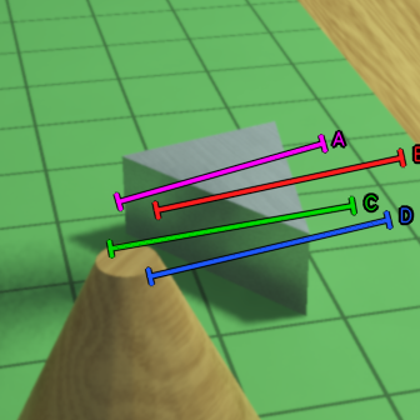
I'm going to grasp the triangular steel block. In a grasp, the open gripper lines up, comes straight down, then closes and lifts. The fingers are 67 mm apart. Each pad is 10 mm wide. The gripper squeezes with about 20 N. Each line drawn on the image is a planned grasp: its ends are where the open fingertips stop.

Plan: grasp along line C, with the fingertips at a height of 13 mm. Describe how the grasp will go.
It's held firmly, and lifts cleanly.
